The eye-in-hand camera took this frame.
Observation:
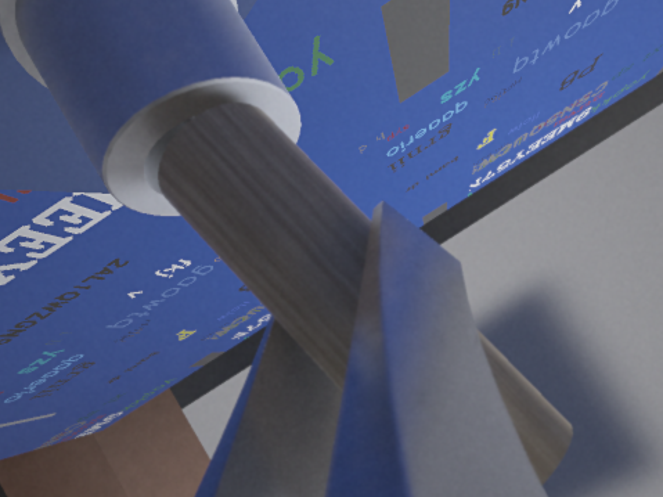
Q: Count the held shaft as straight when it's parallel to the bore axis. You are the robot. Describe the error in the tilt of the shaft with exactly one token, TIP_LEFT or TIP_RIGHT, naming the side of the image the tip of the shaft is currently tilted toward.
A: TIP_LEFT

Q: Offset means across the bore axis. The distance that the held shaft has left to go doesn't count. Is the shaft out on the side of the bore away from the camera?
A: No

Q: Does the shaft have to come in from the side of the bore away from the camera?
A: No

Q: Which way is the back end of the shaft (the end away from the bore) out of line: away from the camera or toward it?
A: Toward it

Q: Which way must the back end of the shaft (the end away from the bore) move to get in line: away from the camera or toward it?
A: Away from the camera
